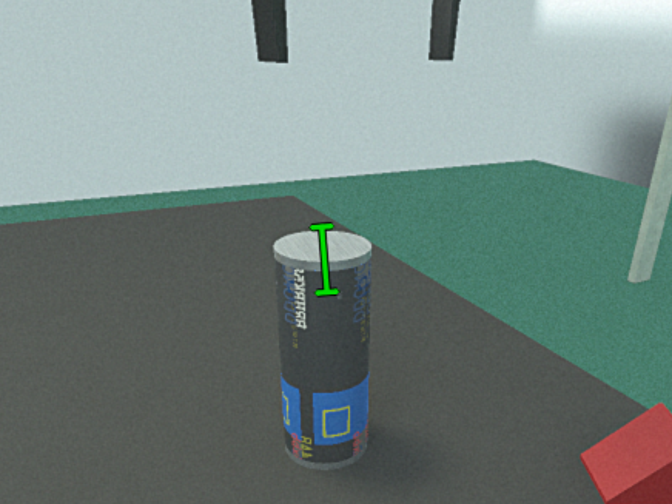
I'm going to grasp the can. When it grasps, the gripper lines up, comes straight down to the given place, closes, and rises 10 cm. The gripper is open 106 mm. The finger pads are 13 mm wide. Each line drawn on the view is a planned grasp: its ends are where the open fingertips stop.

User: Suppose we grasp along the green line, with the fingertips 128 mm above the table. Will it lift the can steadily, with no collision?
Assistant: Yes.
